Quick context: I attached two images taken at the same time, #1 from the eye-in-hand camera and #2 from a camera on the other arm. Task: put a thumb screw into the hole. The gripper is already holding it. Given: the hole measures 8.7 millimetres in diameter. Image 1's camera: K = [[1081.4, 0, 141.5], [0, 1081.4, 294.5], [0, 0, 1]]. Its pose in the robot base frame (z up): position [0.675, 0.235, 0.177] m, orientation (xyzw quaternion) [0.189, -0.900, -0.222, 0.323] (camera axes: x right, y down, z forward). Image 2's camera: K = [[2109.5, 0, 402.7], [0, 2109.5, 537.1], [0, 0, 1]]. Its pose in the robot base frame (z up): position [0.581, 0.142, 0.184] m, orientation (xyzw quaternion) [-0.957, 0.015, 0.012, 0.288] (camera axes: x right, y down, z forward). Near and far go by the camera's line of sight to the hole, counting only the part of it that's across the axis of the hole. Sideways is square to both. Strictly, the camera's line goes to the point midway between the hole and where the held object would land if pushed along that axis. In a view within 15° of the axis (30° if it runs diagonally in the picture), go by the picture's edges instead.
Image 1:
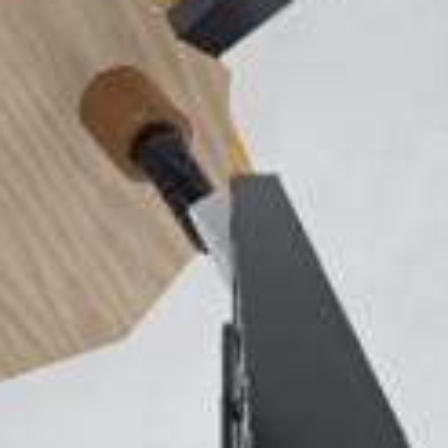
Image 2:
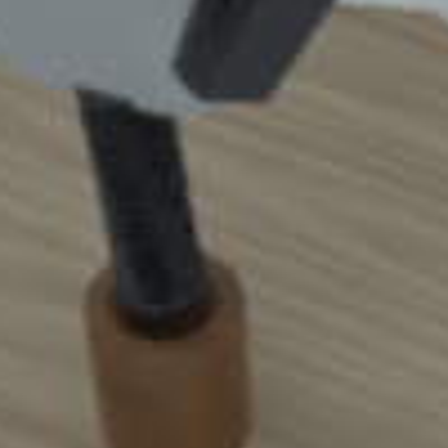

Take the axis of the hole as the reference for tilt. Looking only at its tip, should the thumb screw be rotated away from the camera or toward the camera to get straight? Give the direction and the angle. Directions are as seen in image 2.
Away from the camera, 8°
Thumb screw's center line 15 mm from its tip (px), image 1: (199, 209)

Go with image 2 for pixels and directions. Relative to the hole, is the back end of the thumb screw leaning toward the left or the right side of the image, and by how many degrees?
Toward the left side, 4 degrees

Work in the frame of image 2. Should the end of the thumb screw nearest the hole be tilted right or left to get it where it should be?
left
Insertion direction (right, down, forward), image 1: [-0.42, -0.57, 0.70]
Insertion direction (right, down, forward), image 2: [-0.01, 0.61, 0.79]
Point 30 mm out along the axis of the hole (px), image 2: (133, 28)
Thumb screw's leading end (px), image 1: (159, 151)
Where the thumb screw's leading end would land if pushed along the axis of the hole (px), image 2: (163, 300)
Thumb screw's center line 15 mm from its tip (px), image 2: (134, 144)
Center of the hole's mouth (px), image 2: (163, 300)
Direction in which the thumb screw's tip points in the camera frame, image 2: [0.08, 0.71, 0.70]
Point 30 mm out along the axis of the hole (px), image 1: (243, 244)
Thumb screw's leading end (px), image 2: (162, 287)
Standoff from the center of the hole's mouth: 1.6 mm
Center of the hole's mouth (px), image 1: (155, 146)

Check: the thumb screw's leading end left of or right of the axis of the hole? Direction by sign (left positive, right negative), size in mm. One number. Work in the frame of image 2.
0.0
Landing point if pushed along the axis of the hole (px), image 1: (155, 146)

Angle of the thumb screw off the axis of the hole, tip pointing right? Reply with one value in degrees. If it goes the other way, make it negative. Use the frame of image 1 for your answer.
6

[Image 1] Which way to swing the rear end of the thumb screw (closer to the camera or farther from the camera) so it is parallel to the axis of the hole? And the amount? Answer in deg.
7° closer

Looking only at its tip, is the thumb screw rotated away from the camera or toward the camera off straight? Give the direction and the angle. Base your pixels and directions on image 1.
Toward the camera, 7°
